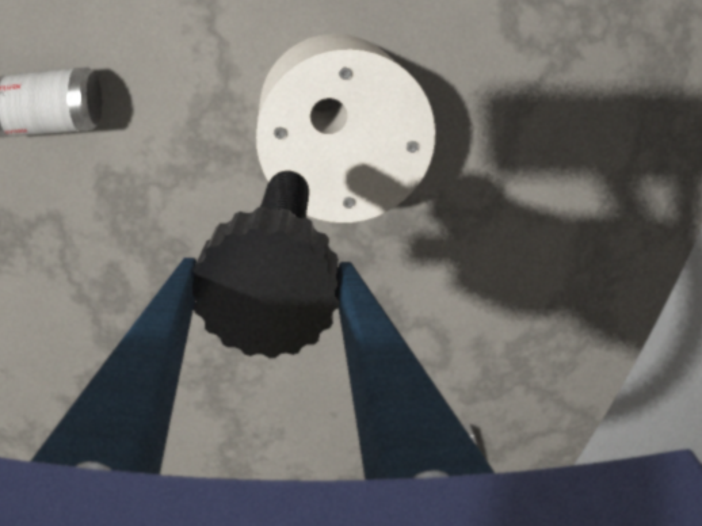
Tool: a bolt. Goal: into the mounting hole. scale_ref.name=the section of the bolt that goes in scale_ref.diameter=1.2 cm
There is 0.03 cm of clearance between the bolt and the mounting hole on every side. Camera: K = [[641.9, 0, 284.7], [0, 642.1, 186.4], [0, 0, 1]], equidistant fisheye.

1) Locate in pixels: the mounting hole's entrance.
[328, 116]
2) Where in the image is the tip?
[288, 189]
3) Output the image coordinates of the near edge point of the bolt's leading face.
[284, 170]
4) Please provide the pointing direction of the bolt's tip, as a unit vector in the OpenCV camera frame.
[0.09, -0.35, 0.93]
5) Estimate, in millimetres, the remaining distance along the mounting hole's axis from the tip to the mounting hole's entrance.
Unclear when looking along the axis: about 30 to 52 mm. A side view would settle it.
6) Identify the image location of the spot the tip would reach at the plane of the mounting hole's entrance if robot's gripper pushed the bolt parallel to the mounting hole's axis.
[286, 145]
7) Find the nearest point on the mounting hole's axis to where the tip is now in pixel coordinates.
[341, 154]
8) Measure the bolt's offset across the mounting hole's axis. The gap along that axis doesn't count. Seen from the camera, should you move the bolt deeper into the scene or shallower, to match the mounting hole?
Shallower
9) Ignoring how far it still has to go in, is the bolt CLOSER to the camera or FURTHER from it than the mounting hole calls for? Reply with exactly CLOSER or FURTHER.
FURTHER
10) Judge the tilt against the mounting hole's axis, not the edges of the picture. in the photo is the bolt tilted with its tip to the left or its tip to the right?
right
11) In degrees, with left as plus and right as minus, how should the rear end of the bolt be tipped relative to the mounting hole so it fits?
-5.6°
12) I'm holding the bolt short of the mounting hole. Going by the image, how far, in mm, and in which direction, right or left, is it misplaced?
16 mm, left
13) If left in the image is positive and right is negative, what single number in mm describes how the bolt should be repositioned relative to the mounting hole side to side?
-16 mm
